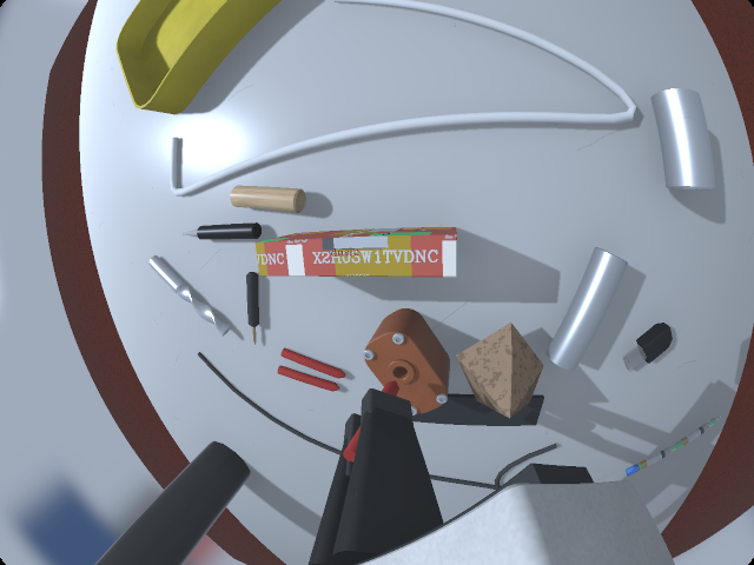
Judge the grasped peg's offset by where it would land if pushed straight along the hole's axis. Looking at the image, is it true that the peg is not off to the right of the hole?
Yes
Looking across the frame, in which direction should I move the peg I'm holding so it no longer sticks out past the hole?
To the right.
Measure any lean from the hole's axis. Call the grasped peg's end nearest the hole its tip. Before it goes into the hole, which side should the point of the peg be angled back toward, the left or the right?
It should be angled back toward the left.
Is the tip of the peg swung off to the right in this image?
Yes.
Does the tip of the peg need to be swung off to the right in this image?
No.
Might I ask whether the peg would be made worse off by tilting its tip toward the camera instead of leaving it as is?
Yes
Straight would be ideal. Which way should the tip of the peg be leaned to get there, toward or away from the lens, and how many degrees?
Away from the lens, 3°
